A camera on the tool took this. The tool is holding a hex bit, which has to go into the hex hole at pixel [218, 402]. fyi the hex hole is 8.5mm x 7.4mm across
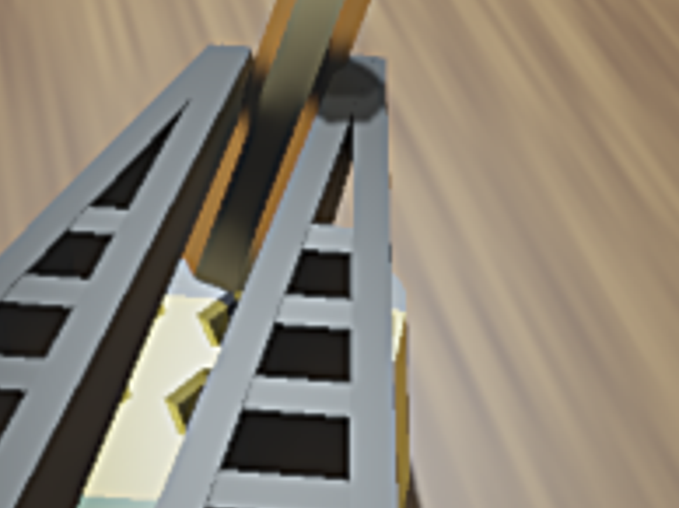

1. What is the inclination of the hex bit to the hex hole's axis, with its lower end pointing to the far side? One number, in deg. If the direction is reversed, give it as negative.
-14
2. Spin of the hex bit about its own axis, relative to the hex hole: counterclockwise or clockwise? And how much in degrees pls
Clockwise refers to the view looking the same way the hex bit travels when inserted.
clockwise, 1°
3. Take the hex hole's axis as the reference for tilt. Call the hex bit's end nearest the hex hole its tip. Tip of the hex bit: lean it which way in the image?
Right
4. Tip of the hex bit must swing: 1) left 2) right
2
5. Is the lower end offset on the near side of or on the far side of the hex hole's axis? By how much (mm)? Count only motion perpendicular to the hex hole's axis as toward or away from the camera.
far side, 7.4 mm
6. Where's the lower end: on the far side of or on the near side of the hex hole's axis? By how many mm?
far side, 7.4 mm
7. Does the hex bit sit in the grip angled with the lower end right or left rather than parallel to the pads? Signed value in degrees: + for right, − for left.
-19
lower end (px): (220, 275)
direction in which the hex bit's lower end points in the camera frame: [-0.38, 0.90, 0.22]
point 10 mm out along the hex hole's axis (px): (208, 324)
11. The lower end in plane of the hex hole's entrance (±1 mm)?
no
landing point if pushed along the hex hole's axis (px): (228, 349)
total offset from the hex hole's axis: 7.5 mm
